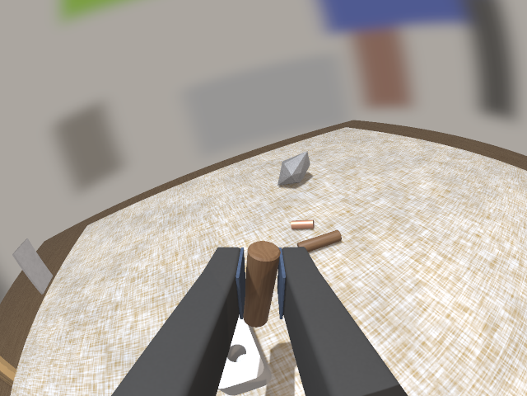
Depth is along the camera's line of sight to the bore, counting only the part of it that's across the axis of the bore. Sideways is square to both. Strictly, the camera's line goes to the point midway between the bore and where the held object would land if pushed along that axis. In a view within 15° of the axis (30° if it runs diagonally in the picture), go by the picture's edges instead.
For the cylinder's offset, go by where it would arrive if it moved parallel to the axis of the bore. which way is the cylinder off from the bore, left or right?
right

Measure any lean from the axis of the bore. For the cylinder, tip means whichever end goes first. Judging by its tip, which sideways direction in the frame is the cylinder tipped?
Left
